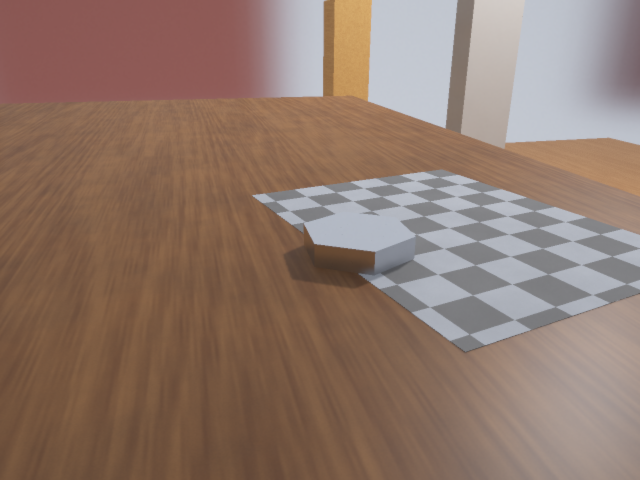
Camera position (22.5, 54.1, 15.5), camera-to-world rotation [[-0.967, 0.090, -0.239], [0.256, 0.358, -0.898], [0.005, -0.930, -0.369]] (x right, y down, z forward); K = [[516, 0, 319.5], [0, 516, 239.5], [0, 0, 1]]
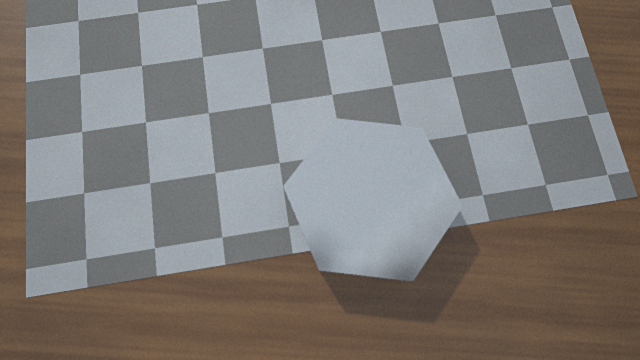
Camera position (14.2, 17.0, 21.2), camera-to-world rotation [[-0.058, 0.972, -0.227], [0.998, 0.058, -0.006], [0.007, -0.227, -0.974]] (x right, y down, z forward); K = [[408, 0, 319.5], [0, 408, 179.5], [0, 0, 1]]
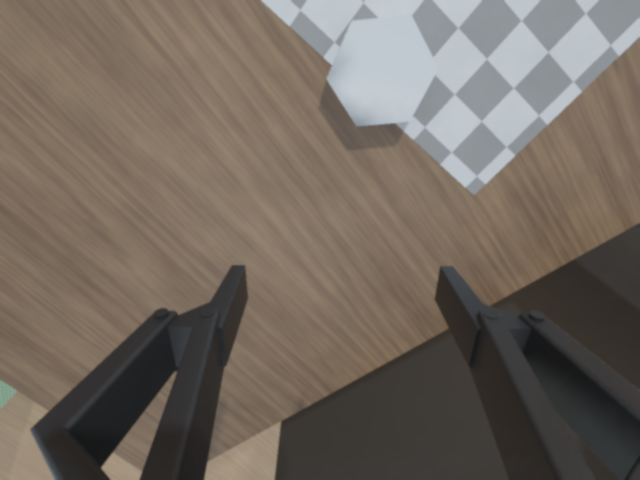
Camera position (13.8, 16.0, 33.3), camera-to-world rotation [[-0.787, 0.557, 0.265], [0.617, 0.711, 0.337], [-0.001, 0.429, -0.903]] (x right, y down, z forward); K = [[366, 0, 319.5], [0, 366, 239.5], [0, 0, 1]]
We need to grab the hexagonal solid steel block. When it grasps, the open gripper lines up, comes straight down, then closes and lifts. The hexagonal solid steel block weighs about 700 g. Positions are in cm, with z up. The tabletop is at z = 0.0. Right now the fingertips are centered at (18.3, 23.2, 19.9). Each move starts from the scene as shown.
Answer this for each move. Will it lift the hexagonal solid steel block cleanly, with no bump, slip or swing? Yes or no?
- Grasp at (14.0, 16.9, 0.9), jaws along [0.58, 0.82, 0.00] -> No
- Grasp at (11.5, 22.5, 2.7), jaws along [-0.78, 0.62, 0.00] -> No
